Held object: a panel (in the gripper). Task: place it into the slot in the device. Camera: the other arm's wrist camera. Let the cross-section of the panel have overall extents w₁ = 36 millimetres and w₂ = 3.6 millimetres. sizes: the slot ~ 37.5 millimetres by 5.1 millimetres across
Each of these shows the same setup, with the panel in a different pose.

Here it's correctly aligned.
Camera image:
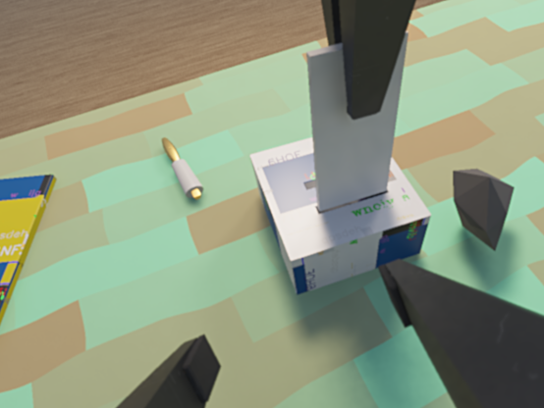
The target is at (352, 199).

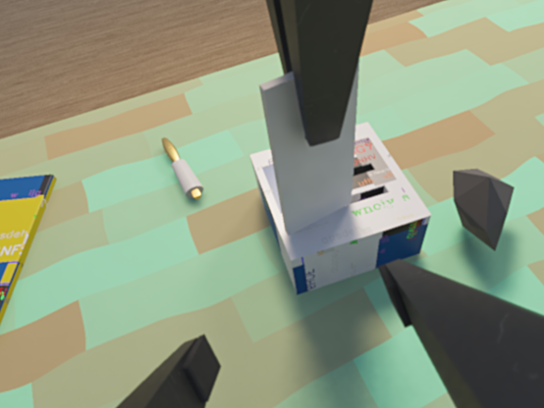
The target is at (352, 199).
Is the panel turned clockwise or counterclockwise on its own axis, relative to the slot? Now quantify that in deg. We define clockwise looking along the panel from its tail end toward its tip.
12° counterclockwise
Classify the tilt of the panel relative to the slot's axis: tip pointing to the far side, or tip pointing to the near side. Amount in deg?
2° to the far side
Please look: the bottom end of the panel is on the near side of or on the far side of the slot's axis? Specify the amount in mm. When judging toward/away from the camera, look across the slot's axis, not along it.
11.1 mm to the near side
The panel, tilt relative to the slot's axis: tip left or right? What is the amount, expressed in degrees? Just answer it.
1° left

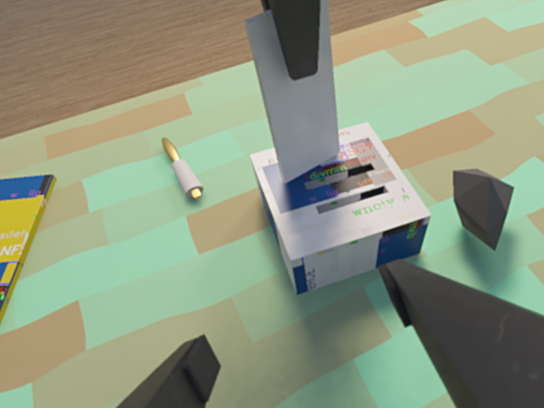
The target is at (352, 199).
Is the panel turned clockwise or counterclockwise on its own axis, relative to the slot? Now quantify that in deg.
16° counterclockwise
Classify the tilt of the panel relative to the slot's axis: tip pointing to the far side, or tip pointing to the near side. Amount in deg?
4° to the near side
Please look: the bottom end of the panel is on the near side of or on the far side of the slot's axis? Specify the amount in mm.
23.6 mm to the far side
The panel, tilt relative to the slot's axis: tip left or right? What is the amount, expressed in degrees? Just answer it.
4° right

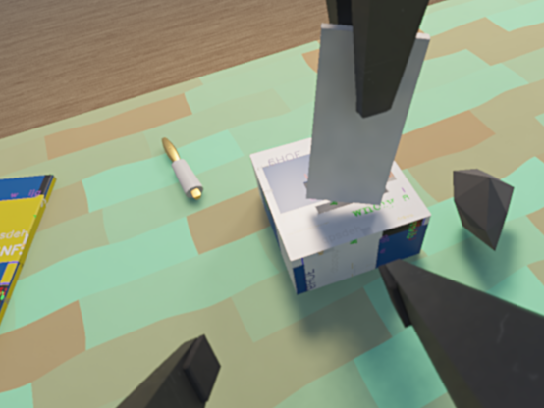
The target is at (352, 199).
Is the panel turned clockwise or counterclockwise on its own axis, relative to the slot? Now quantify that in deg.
23° clockwise
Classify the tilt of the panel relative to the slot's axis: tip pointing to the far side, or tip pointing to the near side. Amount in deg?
3° to the near side
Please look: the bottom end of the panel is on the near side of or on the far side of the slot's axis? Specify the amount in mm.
5.0 mm to the near side
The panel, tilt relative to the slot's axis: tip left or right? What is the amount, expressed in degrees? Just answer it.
7° left

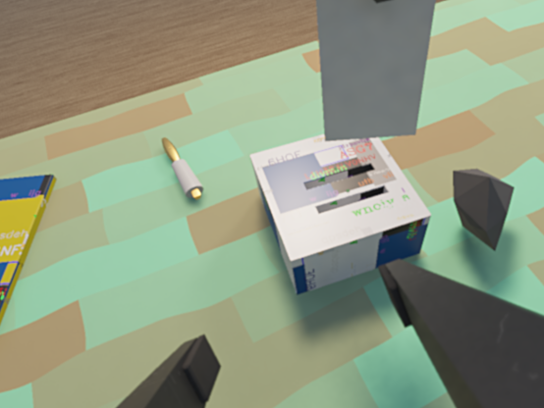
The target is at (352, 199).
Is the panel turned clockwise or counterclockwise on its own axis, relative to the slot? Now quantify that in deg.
18° clockwise
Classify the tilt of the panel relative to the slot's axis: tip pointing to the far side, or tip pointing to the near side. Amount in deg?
3° to the near side
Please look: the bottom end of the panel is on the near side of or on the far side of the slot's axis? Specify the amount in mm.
5.7 mm to the near side
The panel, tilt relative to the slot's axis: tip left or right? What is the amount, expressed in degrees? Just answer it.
1° right

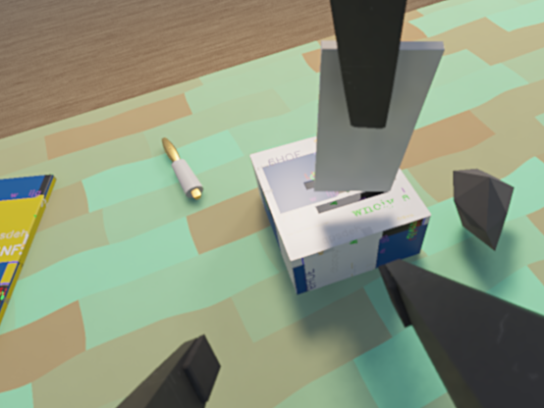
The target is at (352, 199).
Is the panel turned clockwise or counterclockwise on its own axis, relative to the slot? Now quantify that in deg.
18° clockwise
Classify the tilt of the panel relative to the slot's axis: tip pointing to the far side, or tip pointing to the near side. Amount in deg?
11° to the far side
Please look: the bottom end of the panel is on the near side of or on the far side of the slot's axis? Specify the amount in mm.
3.6 mm to the near side
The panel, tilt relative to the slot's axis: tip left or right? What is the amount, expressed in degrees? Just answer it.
5° left

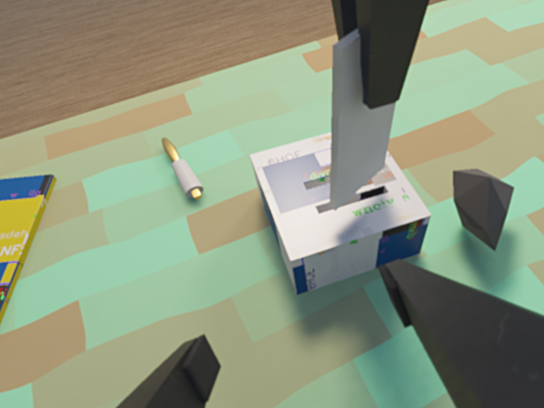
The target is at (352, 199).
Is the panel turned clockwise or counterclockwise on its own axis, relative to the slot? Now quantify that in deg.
27° counterclockwise
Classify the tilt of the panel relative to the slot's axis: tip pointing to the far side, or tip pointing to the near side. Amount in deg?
3° to the far side
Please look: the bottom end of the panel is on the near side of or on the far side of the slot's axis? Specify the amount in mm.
1.3 mm to the near side
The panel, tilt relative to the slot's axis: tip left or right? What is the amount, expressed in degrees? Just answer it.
2° left

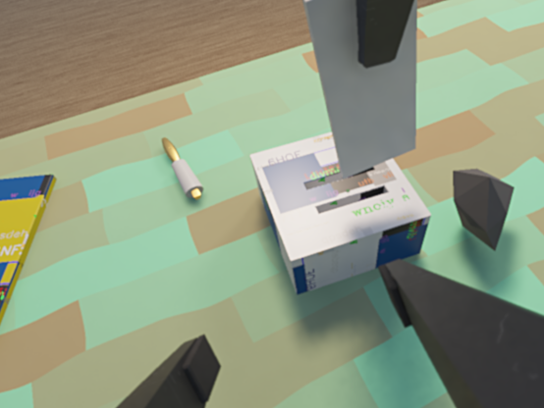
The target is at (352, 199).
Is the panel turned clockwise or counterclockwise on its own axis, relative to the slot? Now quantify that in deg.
0°
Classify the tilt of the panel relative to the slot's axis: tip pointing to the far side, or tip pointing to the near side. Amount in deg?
4° to the far side
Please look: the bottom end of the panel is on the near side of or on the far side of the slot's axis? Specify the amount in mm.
4.8 mm to the far side
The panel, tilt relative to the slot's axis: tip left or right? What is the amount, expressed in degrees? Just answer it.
8° right
